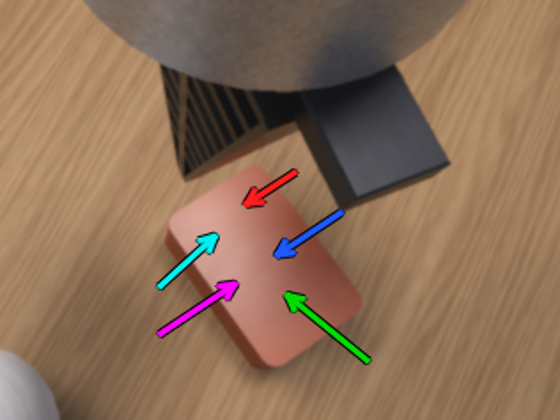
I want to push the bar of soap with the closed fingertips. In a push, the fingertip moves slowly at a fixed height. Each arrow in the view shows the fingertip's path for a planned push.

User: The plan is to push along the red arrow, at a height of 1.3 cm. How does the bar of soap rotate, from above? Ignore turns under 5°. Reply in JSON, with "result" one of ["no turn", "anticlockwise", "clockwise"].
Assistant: {"result": "anticlockwise"}
